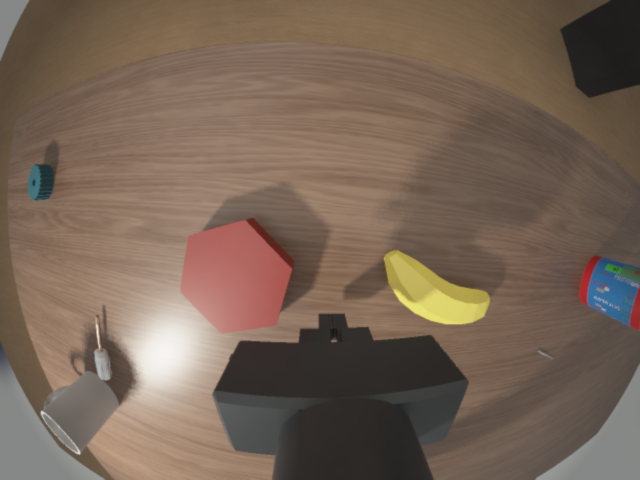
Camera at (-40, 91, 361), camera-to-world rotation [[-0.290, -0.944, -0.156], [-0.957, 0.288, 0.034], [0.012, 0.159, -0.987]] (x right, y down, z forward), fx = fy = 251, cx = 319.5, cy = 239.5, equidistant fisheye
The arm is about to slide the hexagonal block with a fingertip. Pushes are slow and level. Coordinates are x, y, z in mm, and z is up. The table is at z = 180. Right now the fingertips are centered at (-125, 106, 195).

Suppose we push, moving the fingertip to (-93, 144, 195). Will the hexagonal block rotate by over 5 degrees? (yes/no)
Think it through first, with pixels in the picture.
The push goes from (331, 319) to (267, 294).
In the picture, it goes mostly left.
The center of mass is at (235, 277).
The push's line passes through the center of mass.
Pushing left, through the center of mass, slides it with almost no turn.
Answer: no

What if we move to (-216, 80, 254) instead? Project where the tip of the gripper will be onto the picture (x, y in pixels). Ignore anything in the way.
(402, 442)

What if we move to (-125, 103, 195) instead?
(334, 318)

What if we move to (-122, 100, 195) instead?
(337, 313)
